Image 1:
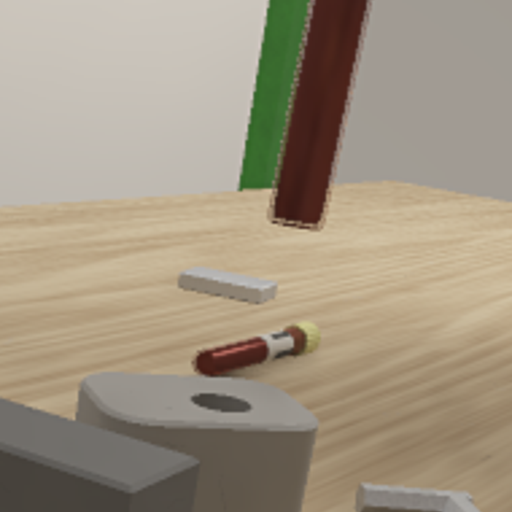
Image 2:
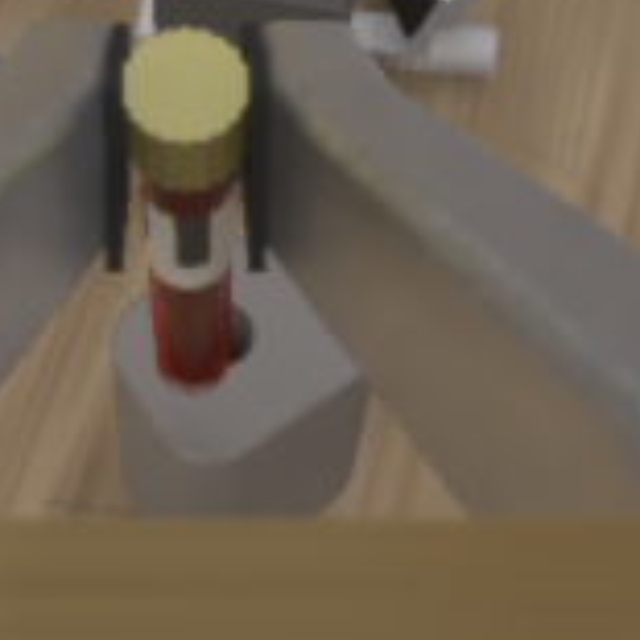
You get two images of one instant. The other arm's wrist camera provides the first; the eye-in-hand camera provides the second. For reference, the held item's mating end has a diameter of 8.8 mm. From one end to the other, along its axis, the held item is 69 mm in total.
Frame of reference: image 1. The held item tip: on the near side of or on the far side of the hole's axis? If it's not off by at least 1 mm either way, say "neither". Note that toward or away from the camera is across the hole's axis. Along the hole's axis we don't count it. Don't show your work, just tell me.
far side
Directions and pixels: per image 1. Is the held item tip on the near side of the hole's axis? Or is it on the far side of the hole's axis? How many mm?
far side, 13.5 mm
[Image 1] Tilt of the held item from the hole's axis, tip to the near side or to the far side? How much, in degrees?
near side, 3.5 degrees
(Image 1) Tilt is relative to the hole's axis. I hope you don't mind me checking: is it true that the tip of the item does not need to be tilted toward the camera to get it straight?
Yes
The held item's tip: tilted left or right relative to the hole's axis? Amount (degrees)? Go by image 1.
left, 1.4 degrees
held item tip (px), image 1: (294, 225)
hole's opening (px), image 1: (221, 402)
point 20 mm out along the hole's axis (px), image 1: (243, 271)
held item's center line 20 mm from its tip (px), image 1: (323, 88)
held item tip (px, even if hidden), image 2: (192, 359)
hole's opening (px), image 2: (219, 333)
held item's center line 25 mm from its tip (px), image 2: (190, 280)
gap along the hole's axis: 25.6 mm
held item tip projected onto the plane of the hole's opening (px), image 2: (191, 437)
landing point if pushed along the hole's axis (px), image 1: (265, 387)
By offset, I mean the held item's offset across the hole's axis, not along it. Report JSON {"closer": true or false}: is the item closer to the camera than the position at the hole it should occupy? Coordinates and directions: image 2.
{"closer": true}
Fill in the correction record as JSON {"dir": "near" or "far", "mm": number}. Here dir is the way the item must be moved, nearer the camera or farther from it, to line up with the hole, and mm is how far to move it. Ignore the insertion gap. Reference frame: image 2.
{"dir": "far", "mm": 14.5}
